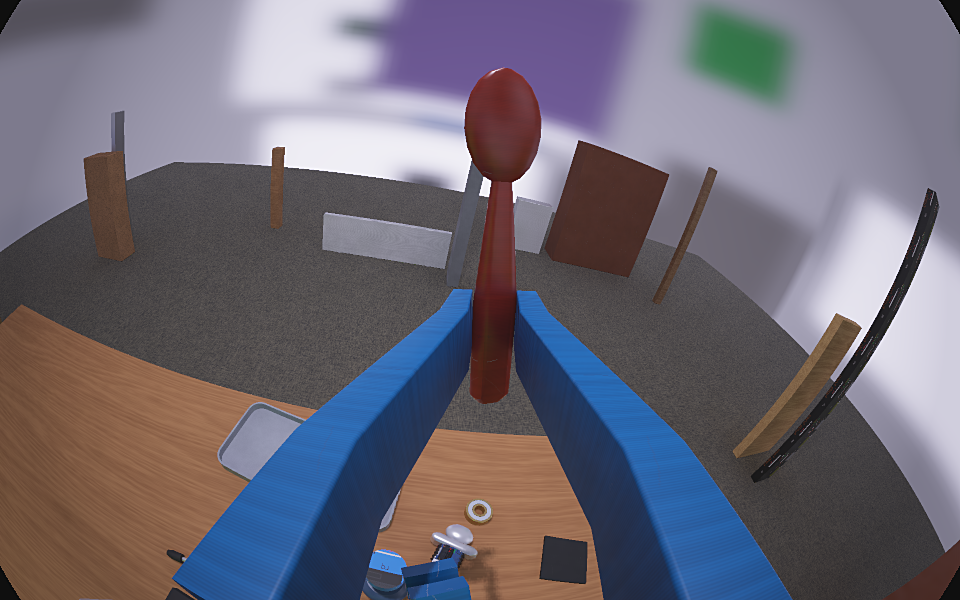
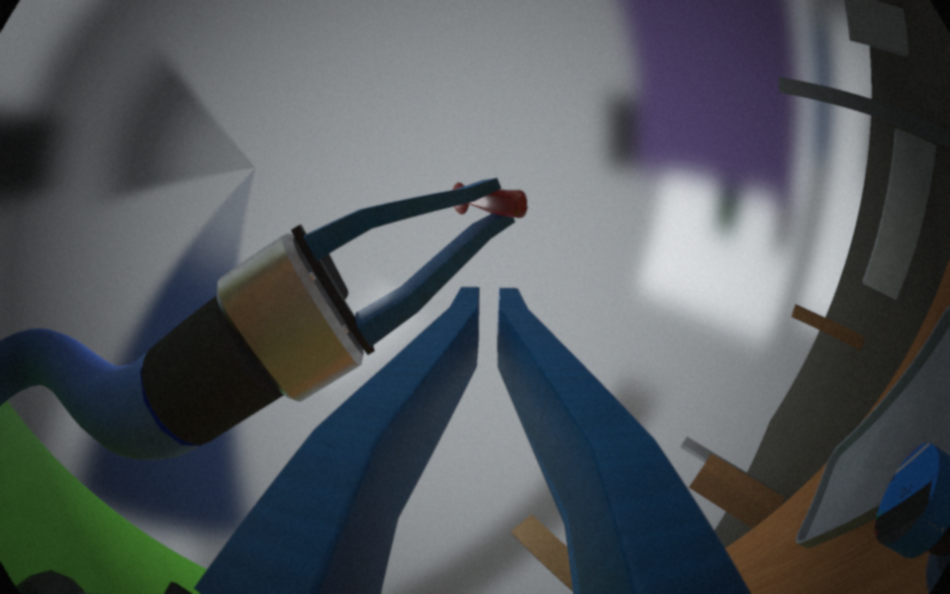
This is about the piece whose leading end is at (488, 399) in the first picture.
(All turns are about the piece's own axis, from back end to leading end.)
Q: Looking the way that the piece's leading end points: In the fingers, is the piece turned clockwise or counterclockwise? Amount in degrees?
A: counterclockwise, 20°
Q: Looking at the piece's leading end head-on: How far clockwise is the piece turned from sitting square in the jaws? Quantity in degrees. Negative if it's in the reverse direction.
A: 20
